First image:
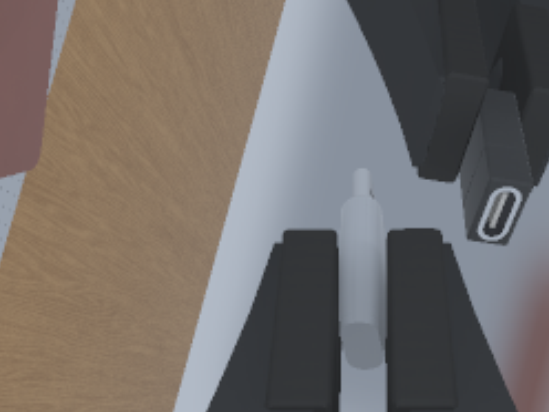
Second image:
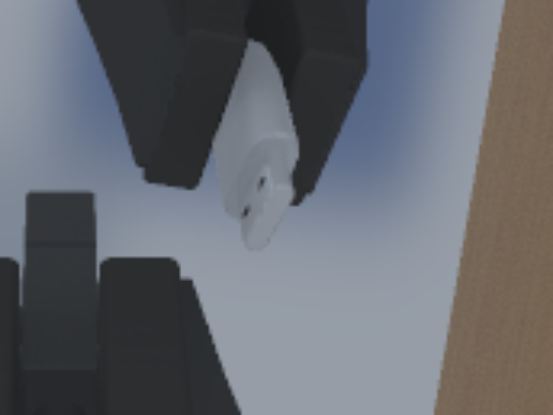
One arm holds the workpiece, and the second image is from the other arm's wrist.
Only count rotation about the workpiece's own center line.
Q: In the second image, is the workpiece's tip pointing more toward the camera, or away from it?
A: Toward
